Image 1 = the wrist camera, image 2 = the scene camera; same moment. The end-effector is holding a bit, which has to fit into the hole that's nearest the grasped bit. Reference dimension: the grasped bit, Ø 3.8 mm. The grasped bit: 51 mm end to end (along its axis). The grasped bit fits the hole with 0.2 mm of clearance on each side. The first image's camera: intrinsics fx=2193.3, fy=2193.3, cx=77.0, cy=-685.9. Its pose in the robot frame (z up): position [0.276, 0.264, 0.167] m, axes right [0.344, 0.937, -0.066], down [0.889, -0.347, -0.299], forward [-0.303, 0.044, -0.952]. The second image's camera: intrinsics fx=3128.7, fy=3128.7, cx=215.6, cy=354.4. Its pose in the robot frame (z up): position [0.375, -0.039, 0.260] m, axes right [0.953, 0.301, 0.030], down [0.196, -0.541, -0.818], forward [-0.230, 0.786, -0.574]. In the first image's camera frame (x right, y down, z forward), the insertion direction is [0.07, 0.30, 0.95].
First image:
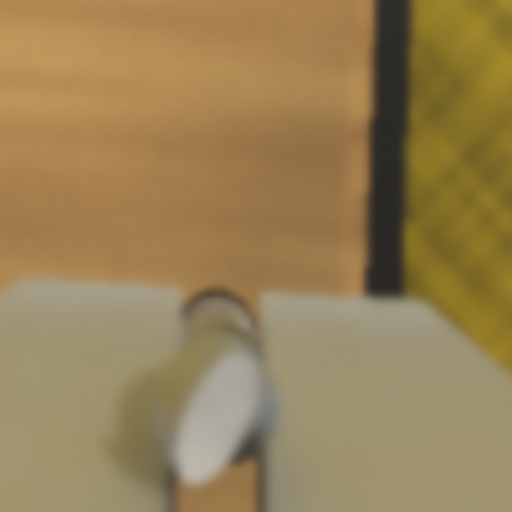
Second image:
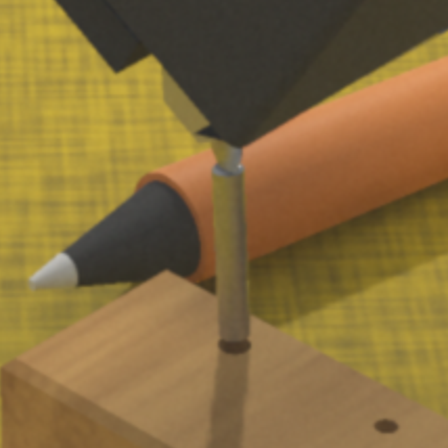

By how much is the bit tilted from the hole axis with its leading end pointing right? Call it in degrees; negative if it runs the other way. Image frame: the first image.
0

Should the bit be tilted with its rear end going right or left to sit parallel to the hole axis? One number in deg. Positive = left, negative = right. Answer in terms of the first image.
0

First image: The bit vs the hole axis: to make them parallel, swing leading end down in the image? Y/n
No

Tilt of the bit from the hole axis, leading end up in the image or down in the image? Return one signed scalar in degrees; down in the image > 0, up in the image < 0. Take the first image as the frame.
+5

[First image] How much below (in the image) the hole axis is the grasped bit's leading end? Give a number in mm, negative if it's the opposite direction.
0.0
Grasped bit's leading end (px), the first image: [216, 337]
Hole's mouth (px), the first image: [216, 333]
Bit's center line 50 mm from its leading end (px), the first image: [217, 413]
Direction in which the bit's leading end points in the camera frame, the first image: [0.06, 0.38, 0.92]
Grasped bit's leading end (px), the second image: [234, 336]
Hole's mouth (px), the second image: [234, 344]
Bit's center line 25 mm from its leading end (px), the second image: [227, 151]
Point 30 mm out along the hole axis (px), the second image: [242, 130]
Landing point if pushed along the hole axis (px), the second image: [234, 344]
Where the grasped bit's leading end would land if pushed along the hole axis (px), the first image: [216, 333]
